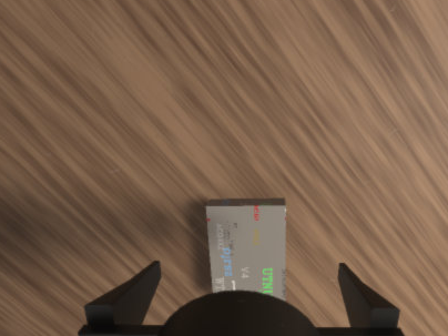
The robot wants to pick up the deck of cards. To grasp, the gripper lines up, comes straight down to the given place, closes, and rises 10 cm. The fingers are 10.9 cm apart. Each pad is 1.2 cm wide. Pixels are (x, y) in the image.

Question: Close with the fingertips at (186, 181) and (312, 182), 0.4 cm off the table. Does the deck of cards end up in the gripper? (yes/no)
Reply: no
